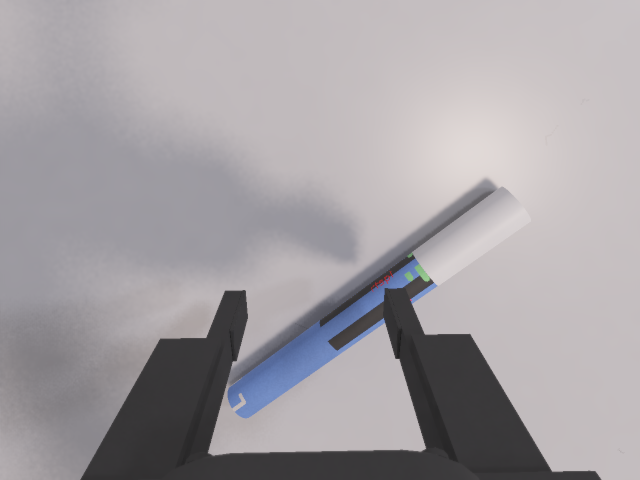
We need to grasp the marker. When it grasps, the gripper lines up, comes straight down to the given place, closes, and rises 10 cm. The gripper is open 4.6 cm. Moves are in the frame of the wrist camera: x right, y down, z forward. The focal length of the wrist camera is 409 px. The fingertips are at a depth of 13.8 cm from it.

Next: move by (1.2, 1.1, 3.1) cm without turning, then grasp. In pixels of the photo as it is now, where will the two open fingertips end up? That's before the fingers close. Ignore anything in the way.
(290, 318) and (402, 316)

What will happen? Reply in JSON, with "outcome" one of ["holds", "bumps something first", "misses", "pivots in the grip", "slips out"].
{"outcome": "holds"}

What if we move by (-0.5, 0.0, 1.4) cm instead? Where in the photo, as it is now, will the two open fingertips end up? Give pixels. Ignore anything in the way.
(239, 298) and (363, 296)

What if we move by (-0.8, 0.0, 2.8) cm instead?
(238, 293) and (352, 291)
